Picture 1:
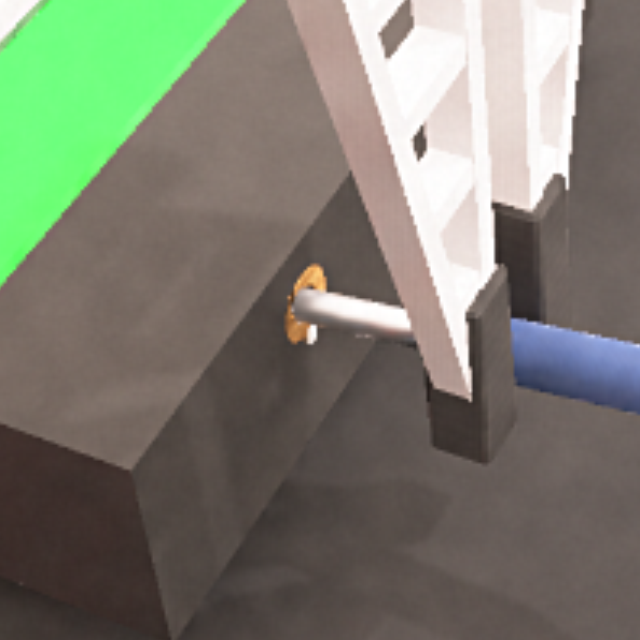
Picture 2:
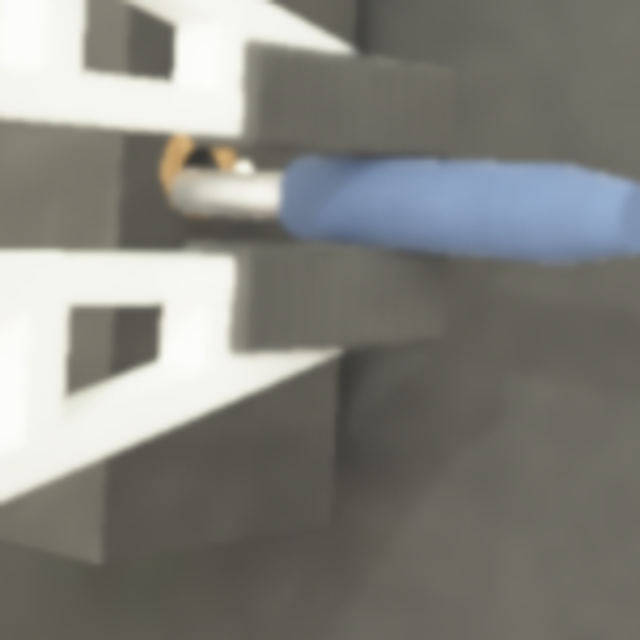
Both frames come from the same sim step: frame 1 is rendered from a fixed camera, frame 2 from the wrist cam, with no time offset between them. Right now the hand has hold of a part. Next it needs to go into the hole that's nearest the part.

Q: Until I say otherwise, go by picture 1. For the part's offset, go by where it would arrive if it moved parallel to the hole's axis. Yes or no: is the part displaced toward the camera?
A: Yes
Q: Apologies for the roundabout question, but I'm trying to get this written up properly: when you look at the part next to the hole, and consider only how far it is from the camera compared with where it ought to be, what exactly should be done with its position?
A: Move it farther from the camera
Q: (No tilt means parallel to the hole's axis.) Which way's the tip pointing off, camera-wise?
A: Away from the camera.
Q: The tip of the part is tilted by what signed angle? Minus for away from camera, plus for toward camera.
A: -6°
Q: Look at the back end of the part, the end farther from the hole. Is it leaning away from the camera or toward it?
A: Toward it
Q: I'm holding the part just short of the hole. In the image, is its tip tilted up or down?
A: Down
